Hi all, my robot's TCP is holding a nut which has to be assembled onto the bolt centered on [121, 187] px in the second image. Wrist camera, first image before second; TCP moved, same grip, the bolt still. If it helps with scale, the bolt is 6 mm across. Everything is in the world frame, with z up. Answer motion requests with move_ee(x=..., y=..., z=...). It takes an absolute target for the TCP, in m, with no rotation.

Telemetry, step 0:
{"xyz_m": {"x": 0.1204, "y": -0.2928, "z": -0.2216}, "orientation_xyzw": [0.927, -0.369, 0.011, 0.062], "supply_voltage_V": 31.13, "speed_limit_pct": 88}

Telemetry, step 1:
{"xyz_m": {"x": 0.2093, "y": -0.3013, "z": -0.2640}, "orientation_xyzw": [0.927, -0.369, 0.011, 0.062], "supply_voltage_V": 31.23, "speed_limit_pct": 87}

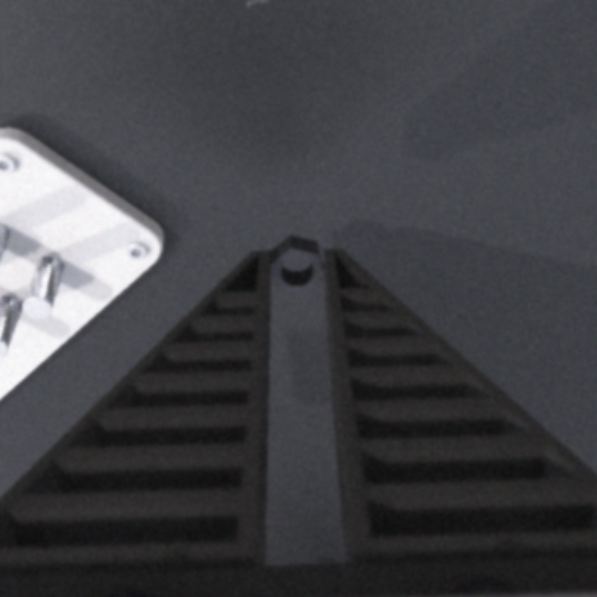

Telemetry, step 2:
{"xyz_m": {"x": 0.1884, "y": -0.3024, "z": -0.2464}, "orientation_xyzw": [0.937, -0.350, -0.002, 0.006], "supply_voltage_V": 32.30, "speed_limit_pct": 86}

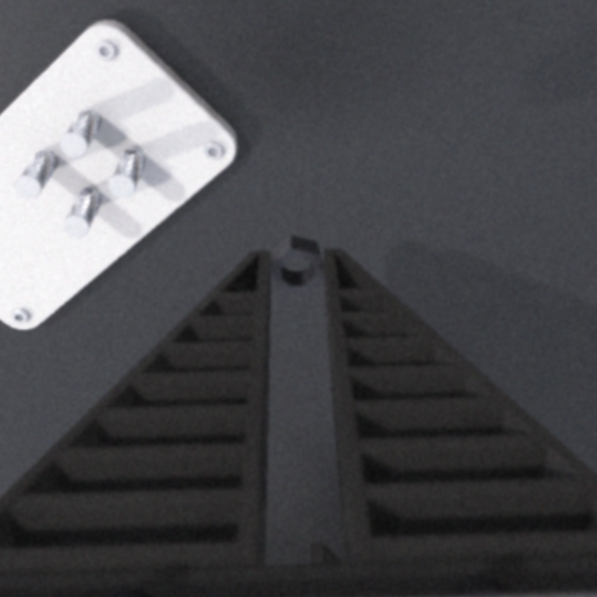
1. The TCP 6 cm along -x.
move_ee(x=0.1284, y=-0.3024, z=-0.2464)
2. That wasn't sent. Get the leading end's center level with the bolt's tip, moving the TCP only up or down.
move_ee(x=0.1884, y=-0.3024, z=-0.2662)
